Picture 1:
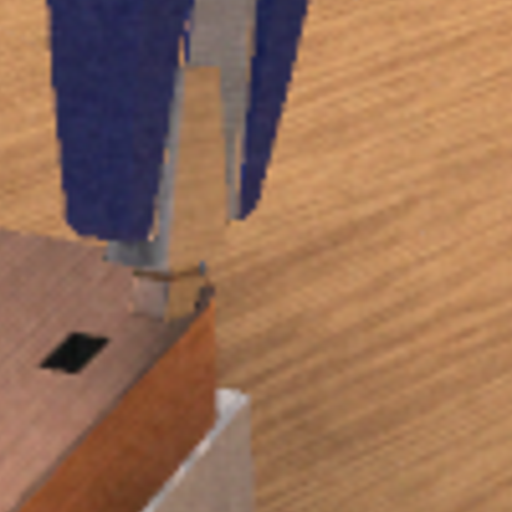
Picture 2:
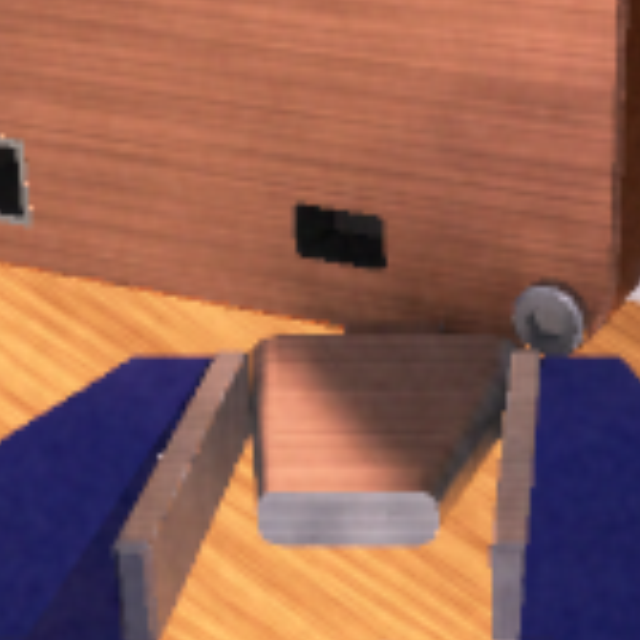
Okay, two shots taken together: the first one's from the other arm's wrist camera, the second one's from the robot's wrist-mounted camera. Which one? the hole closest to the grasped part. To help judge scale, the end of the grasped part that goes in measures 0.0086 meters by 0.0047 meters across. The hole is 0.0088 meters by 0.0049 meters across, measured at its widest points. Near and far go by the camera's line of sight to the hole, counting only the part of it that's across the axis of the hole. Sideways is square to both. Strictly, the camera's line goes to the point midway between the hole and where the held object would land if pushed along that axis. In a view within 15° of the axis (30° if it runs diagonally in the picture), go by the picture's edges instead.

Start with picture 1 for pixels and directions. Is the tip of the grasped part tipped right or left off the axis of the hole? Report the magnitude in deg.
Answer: 8° left
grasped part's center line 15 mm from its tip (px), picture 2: (373, 425)
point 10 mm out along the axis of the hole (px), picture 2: (280, 278)
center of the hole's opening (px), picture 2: (339, 237)
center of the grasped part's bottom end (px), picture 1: (162, 314)
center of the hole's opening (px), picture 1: (74, 352)
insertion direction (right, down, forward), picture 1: [0.03, 0.94, 0.34]
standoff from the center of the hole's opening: 2.9 mm
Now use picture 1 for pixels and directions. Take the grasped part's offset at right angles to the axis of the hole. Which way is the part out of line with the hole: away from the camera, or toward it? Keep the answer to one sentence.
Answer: It is out of line away from the camera.
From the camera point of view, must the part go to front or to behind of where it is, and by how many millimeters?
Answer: To front, 2.5 mm
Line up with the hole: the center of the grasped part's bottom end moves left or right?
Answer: left
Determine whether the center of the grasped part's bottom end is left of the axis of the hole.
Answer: no
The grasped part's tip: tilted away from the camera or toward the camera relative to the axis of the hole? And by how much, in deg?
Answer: 19° toward
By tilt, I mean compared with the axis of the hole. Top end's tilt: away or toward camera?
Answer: away
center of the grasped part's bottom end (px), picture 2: (396, 345)
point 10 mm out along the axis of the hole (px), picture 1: (69, 273)
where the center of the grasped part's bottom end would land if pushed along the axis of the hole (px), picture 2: (411, 332)
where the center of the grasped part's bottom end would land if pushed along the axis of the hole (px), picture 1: (163, 336)
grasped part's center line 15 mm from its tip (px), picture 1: (174, 184)
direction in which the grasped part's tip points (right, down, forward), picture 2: [0.00, -0.29, 0.96]
